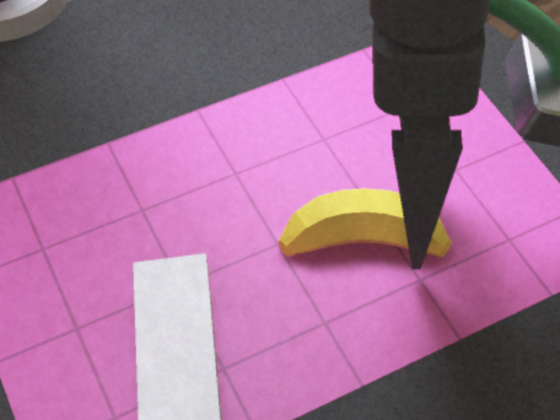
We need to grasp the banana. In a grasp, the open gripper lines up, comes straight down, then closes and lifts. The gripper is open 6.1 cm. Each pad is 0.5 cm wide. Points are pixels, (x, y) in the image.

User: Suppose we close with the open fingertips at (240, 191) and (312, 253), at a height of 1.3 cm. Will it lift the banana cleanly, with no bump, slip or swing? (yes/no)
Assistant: no
